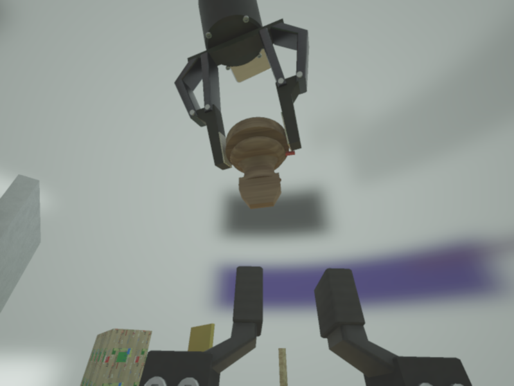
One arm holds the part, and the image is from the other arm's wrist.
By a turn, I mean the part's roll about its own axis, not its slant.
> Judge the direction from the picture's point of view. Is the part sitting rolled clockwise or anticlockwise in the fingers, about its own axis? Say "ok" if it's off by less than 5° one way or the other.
Clockwise
